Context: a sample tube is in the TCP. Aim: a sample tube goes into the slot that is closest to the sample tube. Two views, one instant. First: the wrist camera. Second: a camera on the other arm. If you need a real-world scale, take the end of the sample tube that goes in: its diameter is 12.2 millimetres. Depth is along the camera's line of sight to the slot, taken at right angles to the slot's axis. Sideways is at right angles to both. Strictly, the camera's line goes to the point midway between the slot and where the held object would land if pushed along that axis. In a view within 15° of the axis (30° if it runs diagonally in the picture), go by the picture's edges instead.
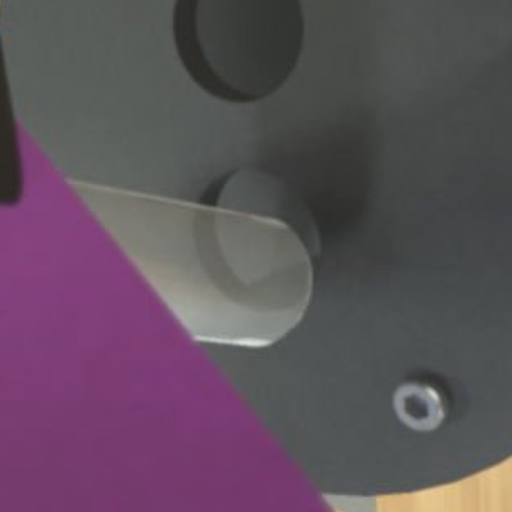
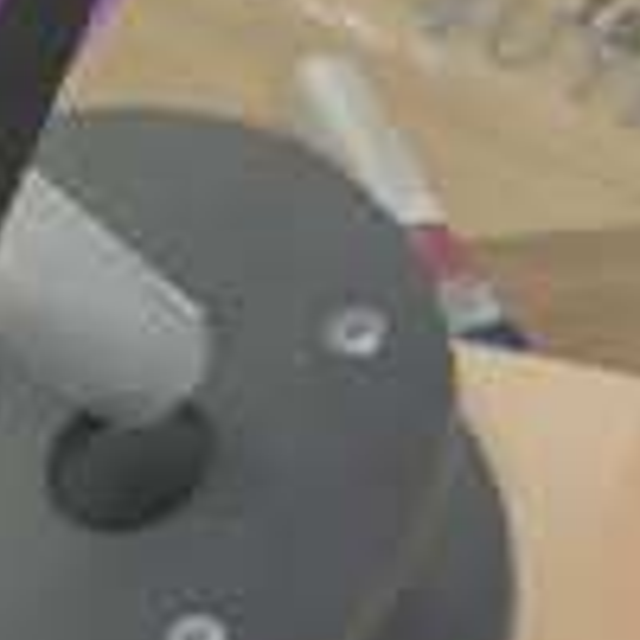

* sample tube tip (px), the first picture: (265, 282)
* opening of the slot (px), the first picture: (254, 241)
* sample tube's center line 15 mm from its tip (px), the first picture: (145, 264)
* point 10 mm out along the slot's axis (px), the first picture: (192, 266)
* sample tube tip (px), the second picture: (157, 369)
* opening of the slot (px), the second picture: (128, 460)
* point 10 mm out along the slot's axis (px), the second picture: (95, 388)
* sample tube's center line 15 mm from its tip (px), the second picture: (43, 277)
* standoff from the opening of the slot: 6.3 mm
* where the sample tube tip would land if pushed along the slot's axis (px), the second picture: (177, 414)
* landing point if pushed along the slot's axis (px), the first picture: (303, 265)

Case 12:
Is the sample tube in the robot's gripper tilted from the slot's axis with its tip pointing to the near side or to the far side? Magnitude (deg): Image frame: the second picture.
near side, 7.8 deg

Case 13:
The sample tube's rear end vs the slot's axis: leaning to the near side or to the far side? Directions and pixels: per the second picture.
far side

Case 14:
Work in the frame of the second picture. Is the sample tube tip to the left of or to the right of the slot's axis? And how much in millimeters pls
right, 5.3 mm

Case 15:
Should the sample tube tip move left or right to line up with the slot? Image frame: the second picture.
left

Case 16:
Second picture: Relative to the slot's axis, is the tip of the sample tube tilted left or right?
right

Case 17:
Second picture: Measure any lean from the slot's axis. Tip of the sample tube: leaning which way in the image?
Right

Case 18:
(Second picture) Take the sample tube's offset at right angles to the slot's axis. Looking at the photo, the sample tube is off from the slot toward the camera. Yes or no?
No
